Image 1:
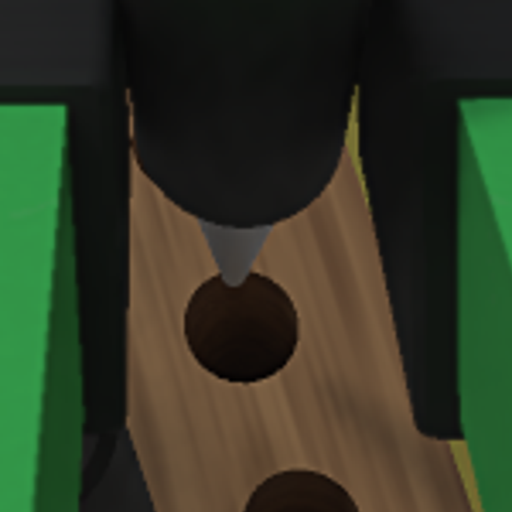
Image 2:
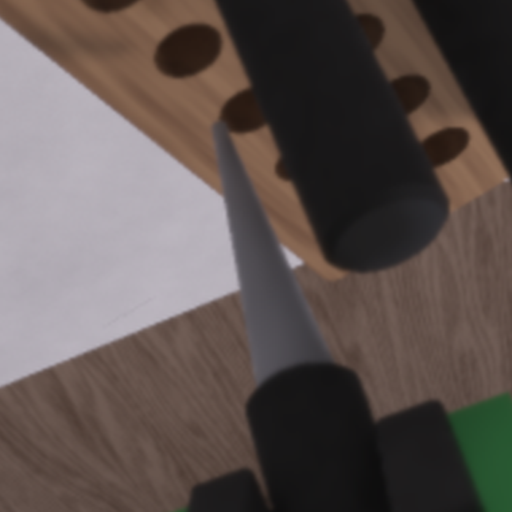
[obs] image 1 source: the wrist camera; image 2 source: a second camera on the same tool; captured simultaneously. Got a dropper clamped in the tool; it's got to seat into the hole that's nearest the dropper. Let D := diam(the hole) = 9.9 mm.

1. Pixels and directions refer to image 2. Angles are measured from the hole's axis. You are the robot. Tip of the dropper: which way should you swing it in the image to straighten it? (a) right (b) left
b

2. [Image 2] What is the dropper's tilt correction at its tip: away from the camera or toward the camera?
The tip needs 5° toward the camera.

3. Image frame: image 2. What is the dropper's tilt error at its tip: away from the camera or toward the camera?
The tip is off by 5° away from the camera.

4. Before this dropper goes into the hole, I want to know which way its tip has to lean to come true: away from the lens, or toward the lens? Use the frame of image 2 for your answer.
Toward the lens
